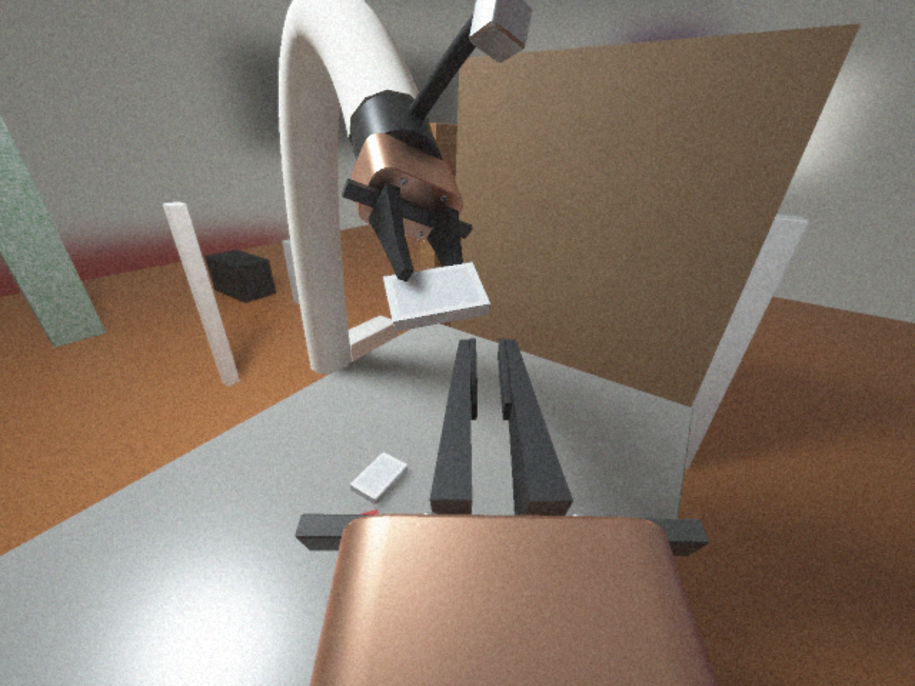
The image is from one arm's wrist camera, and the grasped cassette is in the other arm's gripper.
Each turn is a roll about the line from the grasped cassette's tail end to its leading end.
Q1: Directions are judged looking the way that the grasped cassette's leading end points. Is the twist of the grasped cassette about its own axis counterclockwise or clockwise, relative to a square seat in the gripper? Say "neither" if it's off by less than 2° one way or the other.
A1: Clockwise
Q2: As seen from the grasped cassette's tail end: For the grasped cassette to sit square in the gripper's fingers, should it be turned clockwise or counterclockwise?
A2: Counterclockwise
